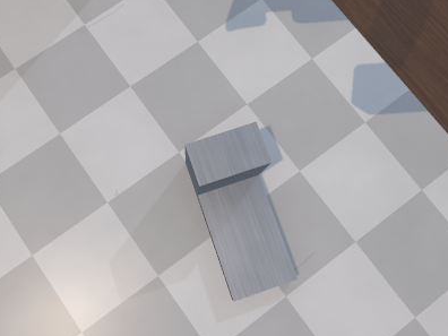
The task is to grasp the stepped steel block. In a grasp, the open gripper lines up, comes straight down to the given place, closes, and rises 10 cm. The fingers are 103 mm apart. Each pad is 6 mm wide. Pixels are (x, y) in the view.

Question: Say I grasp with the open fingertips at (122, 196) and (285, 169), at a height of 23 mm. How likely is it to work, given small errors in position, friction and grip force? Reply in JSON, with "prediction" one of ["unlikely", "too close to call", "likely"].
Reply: {"prediction": "likely"}
